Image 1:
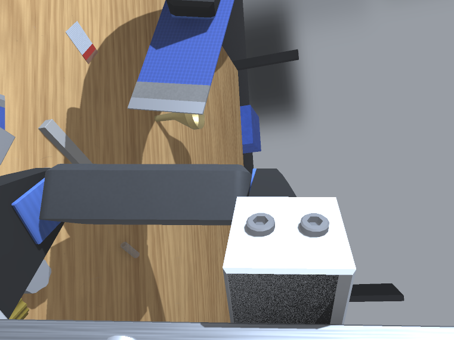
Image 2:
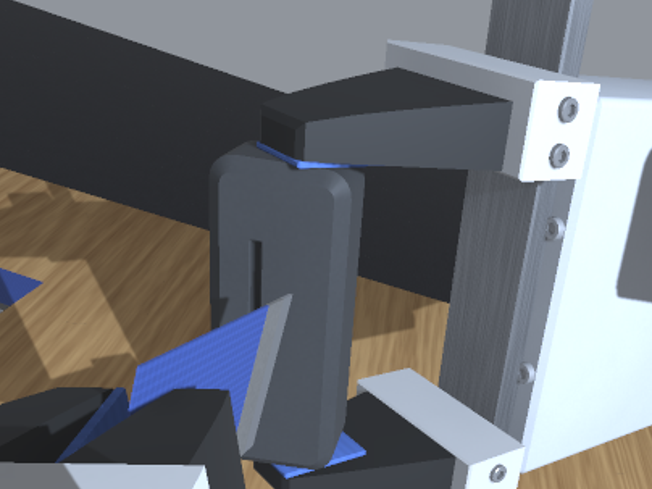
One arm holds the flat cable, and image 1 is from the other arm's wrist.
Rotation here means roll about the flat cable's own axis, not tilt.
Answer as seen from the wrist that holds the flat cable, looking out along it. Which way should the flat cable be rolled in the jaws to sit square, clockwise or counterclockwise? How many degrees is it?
18 deg counterclockwise
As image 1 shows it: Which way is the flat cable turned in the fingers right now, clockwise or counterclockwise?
counterclockwise
